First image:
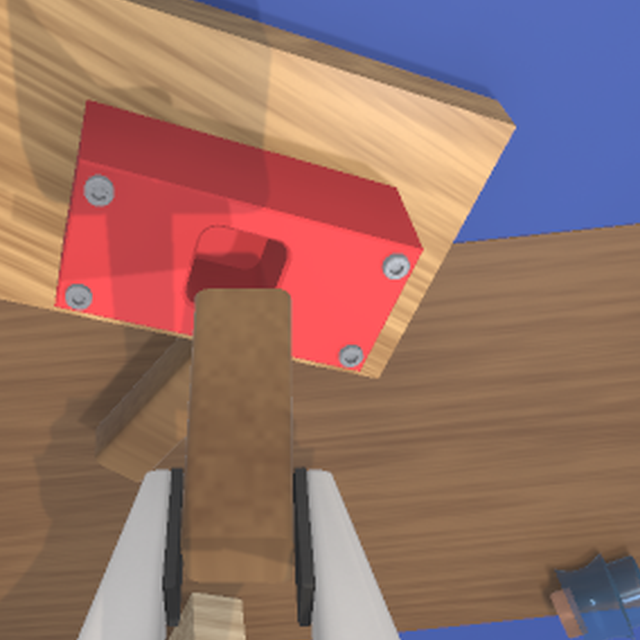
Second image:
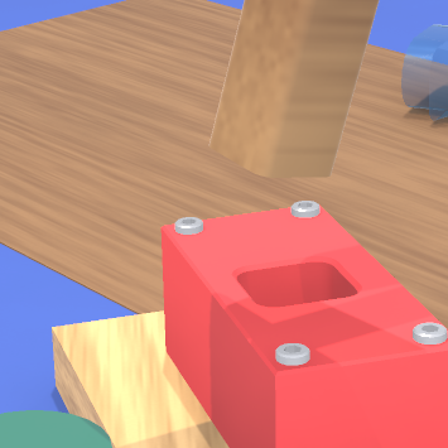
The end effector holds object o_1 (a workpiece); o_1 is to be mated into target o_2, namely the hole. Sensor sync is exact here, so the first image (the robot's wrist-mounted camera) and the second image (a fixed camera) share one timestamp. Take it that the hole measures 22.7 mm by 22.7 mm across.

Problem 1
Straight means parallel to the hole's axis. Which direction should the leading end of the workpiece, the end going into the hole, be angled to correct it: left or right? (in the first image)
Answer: left
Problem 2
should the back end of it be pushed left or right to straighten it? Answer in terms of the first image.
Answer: right
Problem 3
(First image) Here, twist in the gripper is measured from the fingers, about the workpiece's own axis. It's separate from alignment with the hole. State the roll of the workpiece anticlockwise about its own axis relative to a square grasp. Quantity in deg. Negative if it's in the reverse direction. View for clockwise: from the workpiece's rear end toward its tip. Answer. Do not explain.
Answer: +2
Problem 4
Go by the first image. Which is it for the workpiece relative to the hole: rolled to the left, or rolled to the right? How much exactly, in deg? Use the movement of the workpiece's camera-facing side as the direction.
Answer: left, 20°
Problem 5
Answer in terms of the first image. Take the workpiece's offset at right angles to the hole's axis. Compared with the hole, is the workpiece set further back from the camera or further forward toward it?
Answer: Further forward
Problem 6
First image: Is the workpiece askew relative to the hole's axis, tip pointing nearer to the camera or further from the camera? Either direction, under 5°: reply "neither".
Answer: nearer
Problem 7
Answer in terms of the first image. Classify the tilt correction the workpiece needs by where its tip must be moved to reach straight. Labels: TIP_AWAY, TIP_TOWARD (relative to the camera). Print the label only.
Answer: TIP_AWAY
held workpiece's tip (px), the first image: [244, 321]
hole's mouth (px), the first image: [236, 275]
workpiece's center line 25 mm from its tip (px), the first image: [241, 413]
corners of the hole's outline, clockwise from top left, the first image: [205, 224], [293, 246], [263, 321], [181, 303]
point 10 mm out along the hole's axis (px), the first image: [239, 297]
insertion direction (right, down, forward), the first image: [-0.08, -0.74, 0.67]
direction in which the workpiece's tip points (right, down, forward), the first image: [0.02, -0.88, 0.47]
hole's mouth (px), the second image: [296, 280]
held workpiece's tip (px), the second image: [269, 160]
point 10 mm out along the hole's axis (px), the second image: [295, 239]
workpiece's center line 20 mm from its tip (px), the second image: [293, 69]
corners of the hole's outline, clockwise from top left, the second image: [231, 269], [327, 255], [363, 292], [262, 307]
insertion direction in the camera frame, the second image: [0.09, 0.90, 0.43]
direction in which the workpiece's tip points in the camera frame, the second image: [-0.17, 0.90, 0.41]
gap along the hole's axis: 30.0 mm
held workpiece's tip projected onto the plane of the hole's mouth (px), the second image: [271, 289]
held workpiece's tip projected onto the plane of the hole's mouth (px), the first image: [234, 250]
